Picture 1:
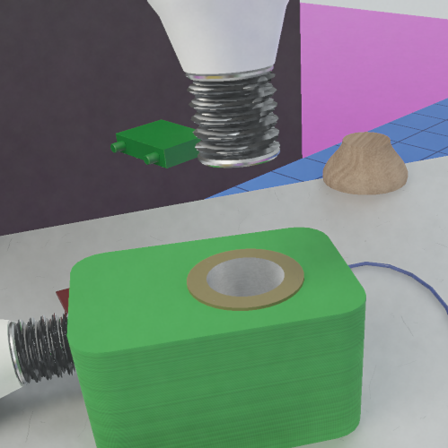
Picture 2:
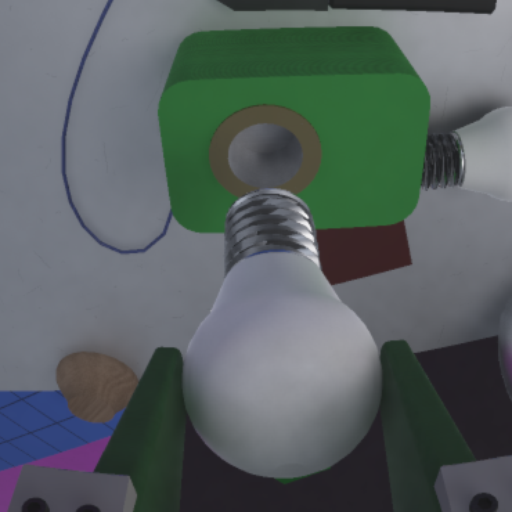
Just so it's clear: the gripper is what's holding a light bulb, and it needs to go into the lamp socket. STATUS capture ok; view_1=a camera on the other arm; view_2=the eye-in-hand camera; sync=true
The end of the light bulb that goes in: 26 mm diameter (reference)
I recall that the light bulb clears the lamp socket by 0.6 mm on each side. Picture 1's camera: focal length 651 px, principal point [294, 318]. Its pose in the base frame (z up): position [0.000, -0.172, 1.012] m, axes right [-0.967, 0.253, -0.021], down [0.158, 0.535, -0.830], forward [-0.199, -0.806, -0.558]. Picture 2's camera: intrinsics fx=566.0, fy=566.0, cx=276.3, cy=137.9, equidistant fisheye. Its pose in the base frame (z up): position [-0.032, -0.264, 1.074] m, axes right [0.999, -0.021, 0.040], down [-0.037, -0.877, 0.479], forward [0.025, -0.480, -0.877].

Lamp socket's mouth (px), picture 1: [245, 276]
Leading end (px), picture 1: [239, 156]
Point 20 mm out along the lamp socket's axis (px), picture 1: [241, 223]
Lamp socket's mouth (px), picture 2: [265, 156]
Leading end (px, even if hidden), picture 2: [268, 220]
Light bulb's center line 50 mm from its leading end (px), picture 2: [281, 365]
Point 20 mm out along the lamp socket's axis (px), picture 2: [266, 187]
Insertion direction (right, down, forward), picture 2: [-0.04, -0.48, 0.88]
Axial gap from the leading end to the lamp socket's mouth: 44.9 mm
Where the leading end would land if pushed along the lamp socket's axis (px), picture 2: [265, 144]
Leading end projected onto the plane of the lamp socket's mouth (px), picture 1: [248, 283]
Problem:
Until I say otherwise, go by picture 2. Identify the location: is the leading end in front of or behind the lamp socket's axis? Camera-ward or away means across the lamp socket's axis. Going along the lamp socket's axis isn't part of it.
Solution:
In front
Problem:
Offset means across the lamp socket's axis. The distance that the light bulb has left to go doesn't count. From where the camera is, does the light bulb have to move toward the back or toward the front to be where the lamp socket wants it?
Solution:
back
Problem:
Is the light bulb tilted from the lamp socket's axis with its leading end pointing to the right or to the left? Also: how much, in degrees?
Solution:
Left, 1°
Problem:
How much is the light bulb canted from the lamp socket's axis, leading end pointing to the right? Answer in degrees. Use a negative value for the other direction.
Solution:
-1
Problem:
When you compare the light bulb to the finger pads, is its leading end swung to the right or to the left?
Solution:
Left
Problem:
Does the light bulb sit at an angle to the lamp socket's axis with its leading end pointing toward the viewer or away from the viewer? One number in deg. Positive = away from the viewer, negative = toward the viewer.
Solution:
-5
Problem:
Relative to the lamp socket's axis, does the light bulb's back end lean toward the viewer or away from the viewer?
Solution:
Away
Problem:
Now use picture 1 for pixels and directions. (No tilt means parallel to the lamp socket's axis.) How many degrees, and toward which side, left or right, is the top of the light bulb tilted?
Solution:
2 degrees, left
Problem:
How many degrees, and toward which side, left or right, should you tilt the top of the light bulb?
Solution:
2 degrees, right
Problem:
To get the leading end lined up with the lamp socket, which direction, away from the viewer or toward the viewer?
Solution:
Away
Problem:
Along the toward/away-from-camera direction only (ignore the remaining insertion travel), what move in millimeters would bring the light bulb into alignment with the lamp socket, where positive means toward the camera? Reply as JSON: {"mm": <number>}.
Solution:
{"mm": -5.0}
